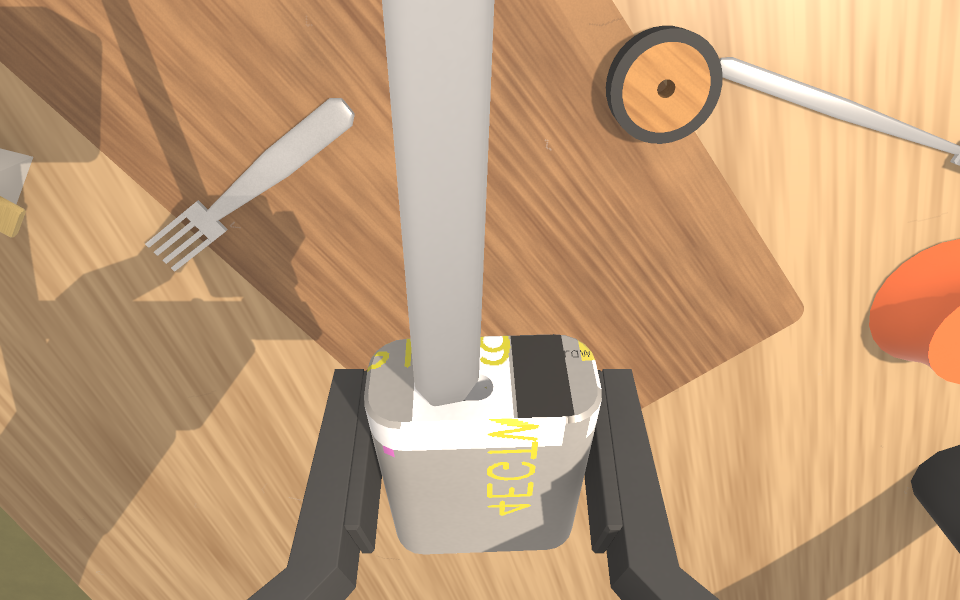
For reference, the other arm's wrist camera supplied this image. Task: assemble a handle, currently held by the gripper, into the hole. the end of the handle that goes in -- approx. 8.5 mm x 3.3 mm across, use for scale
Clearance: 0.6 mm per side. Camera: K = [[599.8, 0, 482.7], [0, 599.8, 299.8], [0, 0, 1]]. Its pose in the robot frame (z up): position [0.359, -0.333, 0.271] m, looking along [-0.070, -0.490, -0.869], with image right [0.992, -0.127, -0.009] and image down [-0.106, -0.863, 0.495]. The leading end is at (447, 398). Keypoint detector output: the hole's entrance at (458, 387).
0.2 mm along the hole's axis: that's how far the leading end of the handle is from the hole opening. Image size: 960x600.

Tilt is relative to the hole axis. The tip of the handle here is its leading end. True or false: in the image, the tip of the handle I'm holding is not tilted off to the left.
False
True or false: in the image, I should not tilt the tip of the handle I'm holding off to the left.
True
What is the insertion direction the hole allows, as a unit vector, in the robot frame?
[-0.12, -0.96, -0.27]
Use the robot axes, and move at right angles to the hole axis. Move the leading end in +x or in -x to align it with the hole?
+x
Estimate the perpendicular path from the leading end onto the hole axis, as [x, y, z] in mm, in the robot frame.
[1.5, 0.3, -1.8]
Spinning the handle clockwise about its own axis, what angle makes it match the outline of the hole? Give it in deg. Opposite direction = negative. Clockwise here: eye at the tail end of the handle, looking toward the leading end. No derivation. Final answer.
12
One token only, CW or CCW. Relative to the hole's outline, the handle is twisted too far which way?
CCW
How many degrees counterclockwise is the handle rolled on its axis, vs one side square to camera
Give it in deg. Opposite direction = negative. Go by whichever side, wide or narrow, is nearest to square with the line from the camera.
11
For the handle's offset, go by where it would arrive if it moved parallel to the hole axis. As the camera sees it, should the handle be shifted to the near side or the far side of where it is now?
the far side
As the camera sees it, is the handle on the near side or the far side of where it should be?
the near side
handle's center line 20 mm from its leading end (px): (445, 292)
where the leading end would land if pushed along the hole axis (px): (447, 399)
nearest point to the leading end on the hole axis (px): (458, 386)
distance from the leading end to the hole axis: 2 mm
